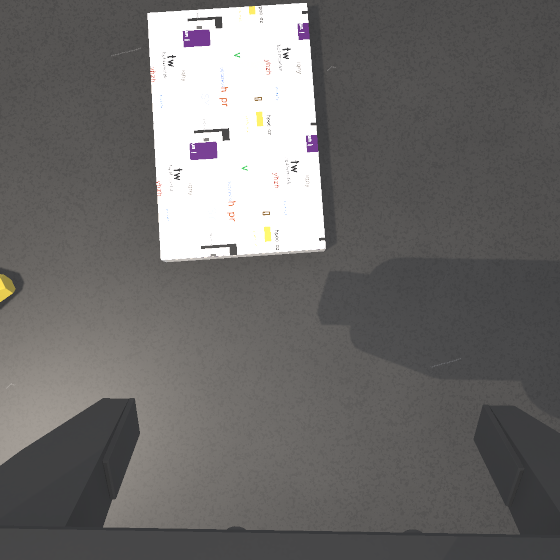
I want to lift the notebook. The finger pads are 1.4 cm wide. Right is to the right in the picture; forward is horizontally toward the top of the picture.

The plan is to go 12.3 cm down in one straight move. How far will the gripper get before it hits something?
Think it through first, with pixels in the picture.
Path of the gripper's tip: (307, 418) to (293, 368)
Height above the table: 12.1 cm to -0.2 cm
After 11.8 cm, a finger hits the table at (199, 377).
Answer: About 11.8 cm
